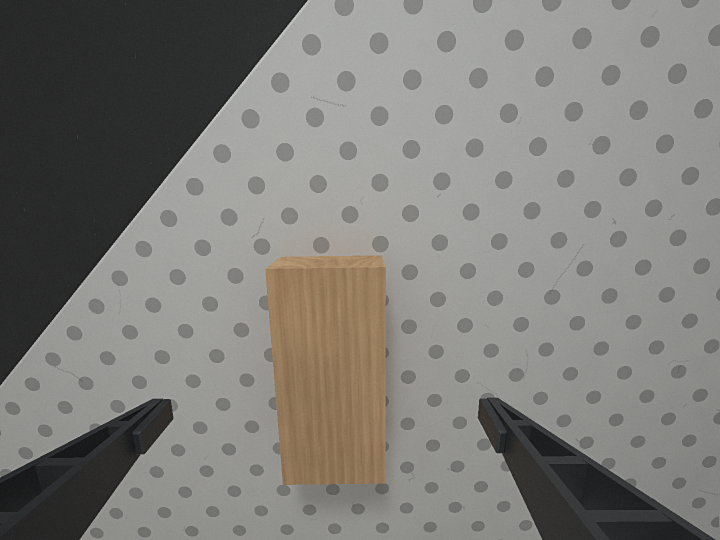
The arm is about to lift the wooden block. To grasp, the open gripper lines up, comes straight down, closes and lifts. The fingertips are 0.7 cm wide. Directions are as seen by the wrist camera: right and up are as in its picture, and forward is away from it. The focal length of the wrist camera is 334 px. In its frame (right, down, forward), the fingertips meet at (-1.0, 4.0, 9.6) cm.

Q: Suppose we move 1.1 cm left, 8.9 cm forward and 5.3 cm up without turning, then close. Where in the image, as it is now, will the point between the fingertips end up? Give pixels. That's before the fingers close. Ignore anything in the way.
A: (322, 245)

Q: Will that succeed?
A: No

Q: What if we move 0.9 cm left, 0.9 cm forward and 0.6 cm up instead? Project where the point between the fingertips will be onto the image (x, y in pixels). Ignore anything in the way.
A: (298, 377)

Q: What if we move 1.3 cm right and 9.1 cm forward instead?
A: (365, 341)
